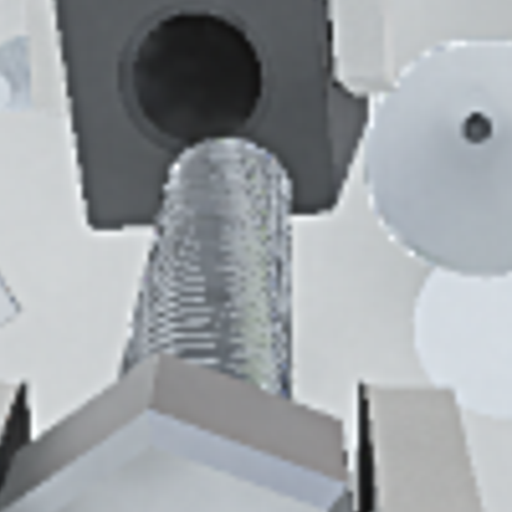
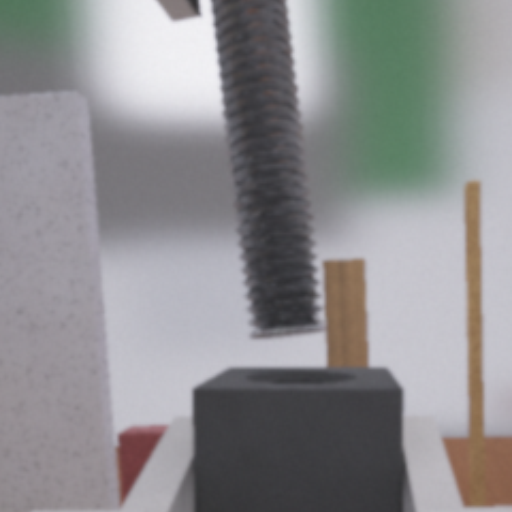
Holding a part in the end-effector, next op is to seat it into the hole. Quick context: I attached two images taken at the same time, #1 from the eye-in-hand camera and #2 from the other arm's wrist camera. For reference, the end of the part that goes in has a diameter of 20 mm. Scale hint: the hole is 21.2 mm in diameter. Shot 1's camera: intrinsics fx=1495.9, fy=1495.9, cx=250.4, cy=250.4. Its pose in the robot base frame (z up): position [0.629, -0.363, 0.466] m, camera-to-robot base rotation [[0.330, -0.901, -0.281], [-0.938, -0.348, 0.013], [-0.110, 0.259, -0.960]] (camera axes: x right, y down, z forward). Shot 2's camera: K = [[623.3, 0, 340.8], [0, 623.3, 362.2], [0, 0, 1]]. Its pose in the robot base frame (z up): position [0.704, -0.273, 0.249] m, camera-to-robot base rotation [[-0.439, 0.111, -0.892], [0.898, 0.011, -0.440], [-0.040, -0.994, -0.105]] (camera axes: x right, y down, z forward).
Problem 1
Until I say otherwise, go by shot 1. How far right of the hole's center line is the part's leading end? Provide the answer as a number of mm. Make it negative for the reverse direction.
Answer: 7
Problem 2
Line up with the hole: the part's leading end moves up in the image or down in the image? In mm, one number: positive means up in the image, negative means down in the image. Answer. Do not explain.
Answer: 17
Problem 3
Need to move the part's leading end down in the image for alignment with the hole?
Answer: no
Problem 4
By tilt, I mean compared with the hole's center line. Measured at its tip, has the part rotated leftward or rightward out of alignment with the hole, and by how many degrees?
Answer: Leftward, 7°
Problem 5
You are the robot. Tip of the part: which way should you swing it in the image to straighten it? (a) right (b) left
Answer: a
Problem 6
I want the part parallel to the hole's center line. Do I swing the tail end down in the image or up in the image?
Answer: up
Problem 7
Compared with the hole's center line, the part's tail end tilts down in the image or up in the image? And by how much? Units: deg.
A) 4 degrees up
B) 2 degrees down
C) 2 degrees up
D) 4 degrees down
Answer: D
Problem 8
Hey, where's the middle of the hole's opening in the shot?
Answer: [194, 80]
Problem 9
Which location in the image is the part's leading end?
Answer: [227, 196]
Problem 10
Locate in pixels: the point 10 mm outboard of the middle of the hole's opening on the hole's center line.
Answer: [182, 91]
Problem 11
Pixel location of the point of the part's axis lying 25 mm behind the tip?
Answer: [220, 252]
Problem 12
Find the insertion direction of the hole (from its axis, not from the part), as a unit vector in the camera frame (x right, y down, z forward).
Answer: [0.15, -0.27, 0.95]
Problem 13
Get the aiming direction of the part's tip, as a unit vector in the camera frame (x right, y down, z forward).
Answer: [0.02, -0.35, 0.94]
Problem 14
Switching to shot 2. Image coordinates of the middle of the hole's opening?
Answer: [301, 377]
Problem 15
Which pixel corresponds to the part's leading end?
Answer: [287, 335]
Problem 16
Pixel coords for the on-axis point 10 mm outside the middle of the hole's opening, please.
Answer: [301, 332]
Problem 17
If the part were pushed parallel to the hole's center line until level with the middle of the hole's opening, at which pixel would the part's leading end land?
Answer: [288, 369]
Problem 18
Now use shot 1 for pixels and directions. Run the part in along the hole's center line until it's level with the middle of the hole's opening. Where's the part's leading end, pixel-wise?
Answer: [235, 183]
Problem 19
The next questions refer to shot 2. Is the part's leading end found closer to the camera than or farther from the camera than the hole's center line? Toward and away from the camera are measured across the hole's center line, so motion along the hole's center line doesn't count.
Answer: farther
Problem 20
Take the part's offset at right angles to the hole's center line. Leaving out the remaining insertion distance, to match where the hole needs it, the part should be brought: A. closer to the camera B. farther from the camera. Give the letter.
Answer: A
